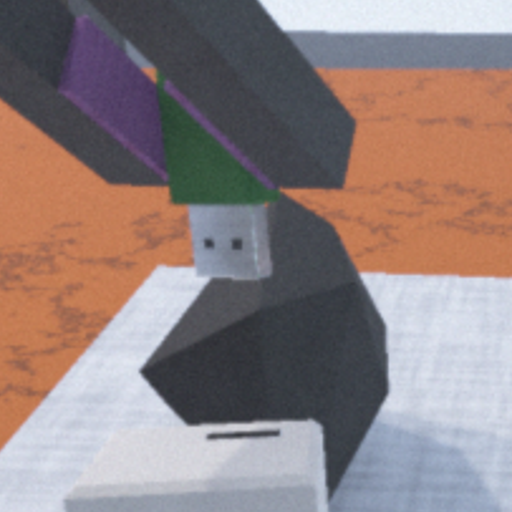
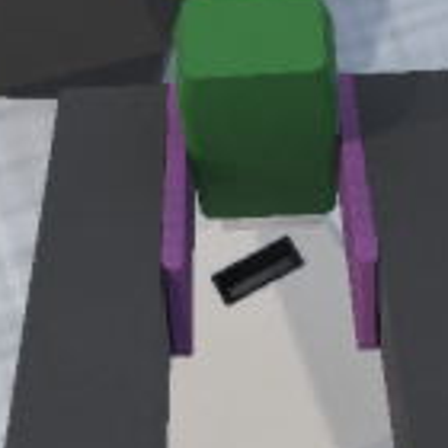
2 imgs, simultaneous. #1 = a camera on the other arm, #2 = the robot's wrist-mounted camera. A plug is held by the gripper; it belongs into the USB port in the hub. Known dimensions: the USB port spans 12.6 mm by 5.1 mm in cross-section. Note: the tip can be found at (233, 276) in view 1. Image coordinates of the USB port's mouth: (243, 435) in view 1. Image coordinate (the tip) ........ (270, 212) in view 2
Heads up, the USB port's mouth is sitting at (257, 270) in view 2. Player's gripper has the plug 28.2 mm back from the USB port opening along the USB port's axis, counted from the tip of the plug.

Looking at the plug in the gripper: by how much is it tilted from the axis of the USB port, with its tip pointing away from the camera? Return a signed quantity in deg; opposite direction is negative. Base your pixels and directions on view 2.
0
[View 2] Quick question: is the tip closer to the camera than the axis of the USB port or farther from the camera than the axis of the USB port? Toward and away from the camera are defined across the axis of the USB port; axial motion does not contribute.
closer
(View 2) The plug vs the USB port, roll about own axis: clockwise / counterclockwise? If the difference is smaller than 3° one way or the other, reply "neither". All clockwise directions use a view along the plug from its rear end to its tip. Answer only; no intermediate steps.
clockwise
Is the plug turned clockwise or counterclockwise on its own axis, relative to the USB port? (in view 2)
clockwise
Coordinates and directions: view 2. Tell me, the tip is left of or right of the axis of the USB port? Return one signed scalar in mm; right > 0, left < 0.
+2.2
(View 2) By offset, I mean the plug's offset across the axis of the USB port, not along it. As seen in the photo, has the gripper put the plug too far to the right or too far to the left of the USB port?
It has put it too far to the right.
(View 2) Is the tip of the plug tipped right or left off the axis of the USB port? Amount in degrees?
right, 1°
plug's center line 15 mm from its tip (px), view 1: (224, 184)
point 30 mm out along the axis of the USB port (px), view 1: (228, 263)
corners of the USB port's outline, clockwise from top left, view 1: (208, 433), (280, 429), (279, 436), (205, 440)
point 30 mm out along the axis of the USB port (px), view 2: (250, 190)
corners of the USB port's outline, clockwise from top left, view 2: (209, 276), (287, 234), (305, 264), (226, 307)
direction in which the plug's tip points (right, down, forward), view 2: [0.10, 0.46, 0.88]
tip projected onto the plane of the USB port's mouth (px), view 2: (274, 284)
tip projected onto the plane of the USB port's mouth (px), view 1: (248, 438)
